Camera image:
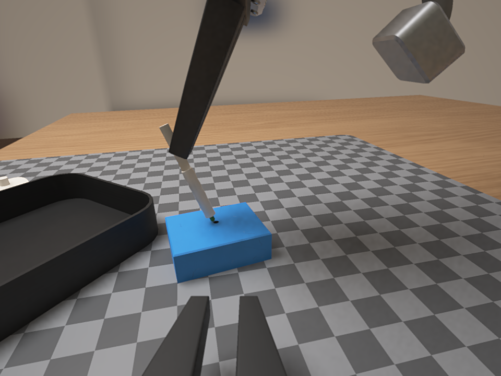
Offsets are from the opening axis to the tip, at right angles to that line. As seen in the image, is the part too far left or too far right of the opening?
Too far left
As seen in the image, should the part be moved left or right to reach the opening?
Right
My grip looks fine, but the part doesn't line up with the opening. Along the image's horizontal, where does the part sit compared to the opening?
To the left of it.
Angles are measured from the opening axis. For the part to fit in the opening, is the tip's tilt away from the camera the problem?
No
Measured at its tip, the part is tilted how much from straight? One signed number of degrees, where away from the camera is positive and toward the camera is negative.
-3.9°
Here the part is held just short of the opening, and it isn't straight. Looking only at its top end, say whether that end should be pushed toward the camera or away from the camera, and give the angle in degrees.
Toward the camera, 3.9°
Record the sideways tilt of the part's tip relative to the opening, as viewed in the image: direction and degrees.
Right, 20.6°
